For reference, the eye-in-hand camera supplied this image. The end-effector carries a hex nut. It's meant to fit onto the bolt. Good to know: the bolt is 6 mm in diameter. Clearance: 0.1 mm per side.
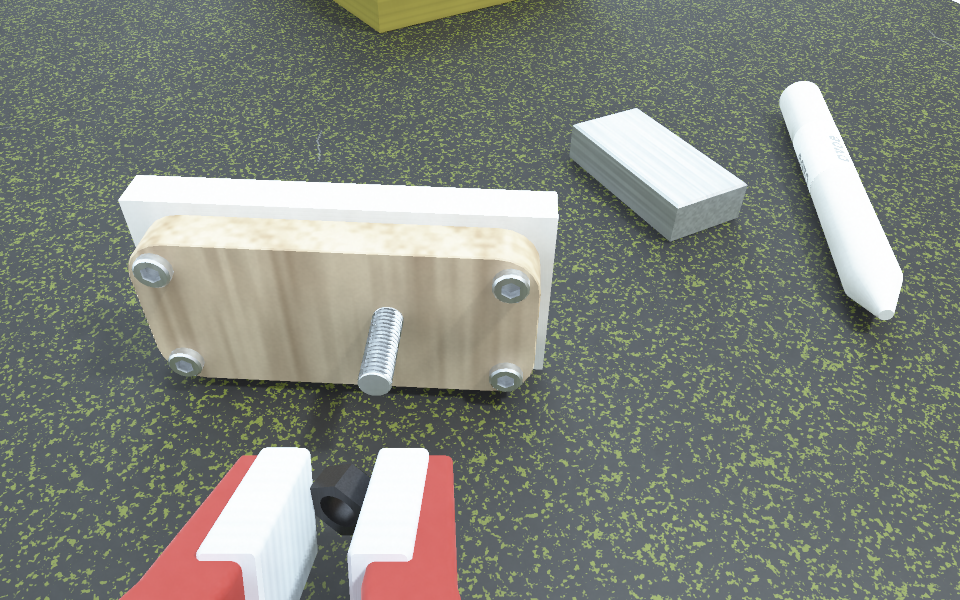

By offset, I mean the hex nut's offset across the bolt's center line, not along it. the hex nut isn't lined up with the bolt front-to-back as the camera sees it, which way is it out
back, away from the camera

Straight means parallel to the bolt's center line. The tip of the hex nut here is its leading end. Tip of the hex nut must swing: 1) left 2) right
1

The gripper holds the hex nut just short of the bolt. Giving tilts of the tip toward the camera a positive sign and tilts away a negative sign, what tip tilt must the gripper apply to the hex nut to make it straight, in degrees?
+2.5°

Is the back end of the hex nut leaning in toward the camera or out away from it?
toward
